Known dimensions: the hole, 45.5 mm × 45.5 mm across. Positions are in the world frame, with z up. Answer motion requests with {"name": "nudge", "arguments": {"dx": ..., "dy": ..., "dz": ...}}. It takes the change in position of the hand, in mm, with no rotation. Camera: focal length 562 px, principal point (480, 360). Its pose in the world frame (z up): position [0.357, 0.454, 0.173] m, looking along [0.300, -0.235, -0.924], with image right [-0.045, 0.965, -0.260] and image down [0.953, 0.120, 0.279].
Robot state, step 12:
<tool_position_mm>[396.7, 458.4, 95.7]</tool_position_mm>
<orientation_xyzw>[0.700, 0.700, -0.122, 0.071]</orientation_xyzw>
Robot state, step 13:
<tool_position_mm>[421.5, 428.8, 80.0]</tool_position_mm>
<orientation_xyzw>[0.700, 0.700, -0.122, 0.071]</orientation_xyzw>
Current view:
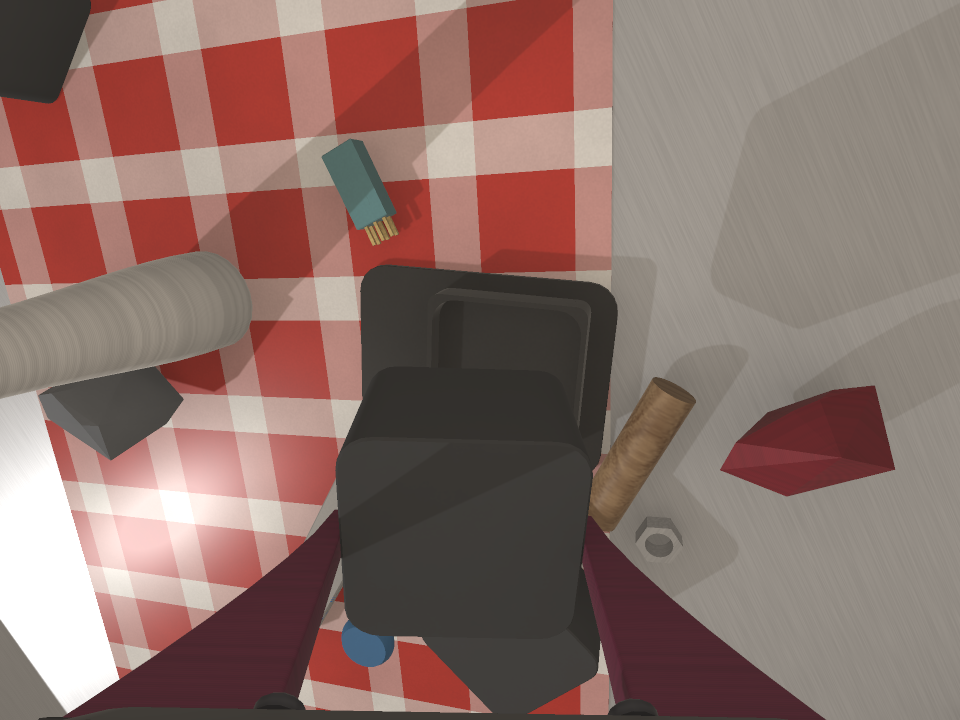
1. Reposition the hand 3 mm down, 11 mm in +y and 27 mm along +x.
{"name": "nudge", "arguments": {"dx": 27.0, "dy": 11.0, "dz": -3.0}}
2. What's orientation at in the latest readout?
[0.700, 0.700, -0.122, 0.071]
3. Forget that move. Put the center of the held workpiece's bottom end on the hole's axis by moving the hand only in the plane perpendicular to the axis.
{"name": "nudge", "arguments": {"dx": -4.8, "dy": -1.6, "dz": 0.0}}
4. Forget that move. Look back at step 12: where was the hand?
[396.7, 458.4, 95.7]
